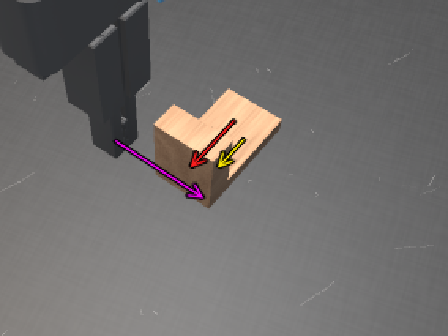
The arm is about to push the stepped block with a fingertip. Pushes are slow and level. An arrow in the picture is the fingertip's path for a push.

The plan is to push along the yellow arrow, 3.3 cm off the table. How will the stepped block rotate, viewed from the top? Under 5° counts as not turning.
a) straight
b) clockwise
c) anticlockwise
b
